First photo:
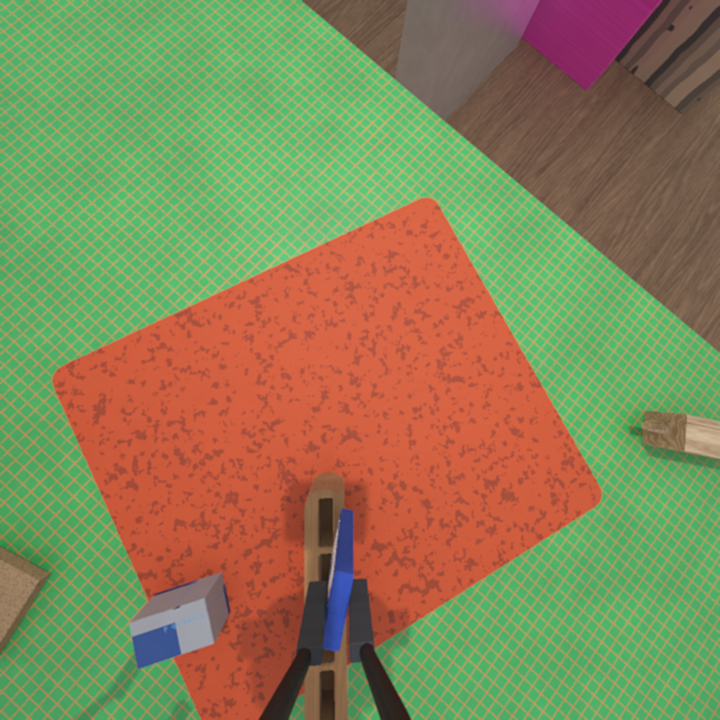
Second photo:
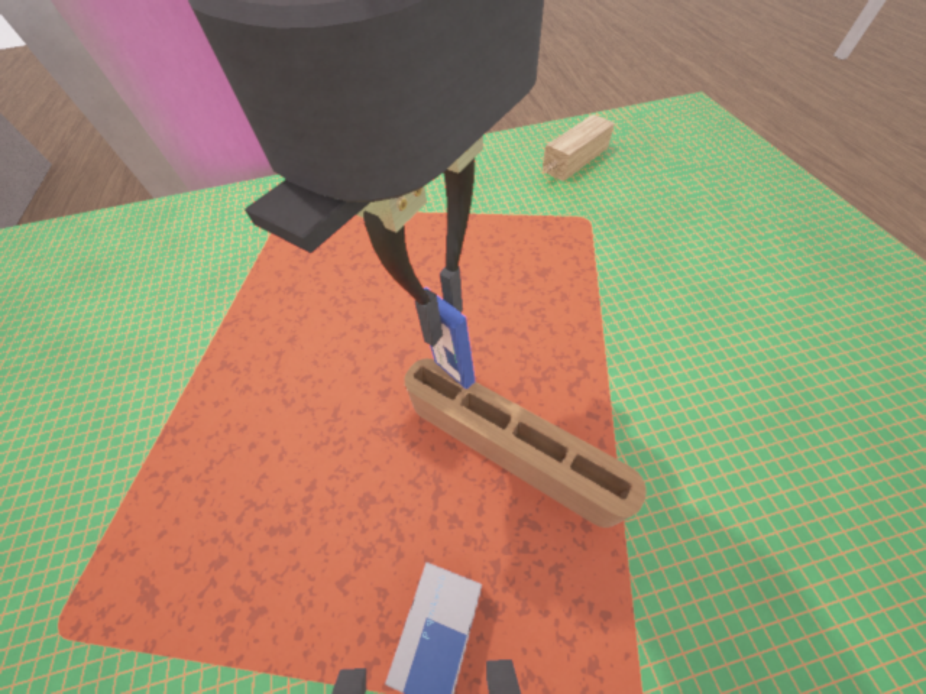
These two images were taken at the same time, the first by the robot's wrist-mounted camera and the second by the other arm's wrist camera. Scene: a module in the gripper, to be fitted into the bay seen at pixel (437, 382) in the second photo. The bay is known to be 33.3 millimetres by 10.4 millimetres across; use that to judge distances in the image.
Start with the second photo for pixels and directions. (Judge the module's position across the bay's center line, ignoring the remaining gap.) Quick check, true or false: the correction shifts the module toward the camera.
True
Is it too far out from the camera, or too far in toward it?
Too far out from the camera, 4.8 mm.
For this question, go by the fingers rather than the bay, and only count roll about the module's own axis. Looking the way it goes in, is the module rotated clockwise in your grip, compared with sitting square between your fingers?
Yes
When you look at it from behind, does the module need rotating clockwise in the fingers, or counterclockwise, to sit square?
counterclockwise
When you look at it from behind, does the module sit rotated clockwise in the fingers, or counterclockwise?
clockwise
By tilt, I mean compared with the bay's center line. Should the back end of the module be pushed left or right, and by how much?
Right, 3°
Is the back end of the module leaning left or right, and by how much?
Left, 3°
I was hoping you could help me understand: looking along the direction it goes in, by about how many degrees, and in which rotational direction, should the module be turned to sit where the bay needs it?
13° counterclockwise
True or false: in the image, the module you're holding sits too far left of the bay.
False
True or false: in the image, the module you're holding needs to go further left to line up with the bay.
True
